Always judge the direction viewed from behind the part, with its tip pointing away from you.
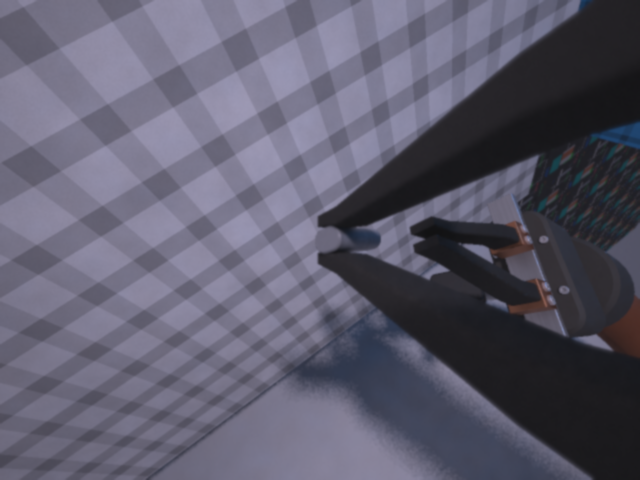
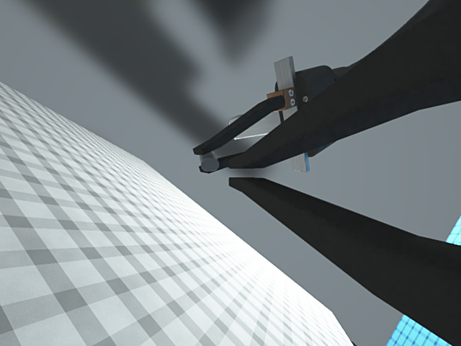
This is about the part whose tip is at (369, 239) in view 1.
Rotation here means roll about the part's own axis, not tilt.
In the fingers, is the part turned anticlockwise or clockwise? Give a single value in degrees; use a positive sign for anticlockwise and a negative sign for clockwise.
15.1
